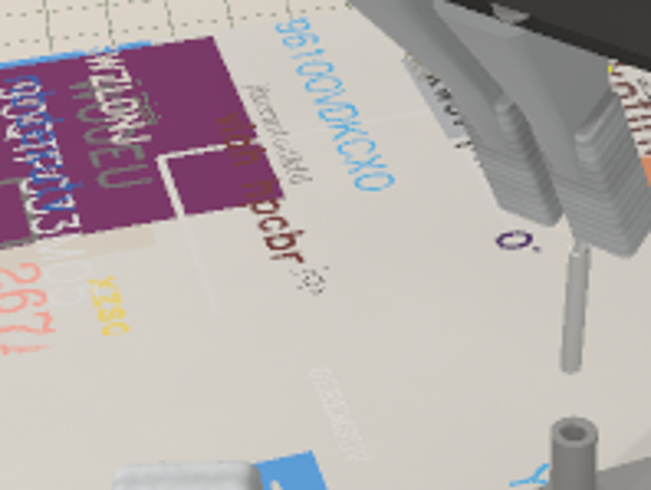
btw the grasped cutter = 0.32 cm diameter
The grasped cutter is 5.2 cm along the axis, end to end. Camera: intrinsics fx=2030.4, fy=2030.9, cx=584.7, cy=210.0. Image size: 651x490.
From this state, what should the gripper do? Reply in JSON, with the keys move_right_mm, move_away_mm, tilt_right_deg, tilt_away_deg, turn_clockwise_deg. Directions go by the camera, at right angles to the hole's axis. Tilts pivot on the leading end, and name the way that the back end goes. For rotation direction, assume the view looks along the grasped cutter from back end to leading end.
{"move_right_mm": 0.7, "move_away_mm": 1.1, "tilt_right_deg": -3, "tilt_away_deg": 4, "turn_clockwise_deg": 0}
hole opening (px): (574, 431)
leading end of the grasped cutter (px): (570, 368)
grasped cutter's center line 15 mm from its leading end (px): (576, 292)
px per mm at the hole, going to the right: 6.4
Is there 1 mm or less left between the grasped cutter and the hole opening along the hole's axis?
no
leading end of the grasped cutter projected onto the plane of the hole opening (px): (569, 436)
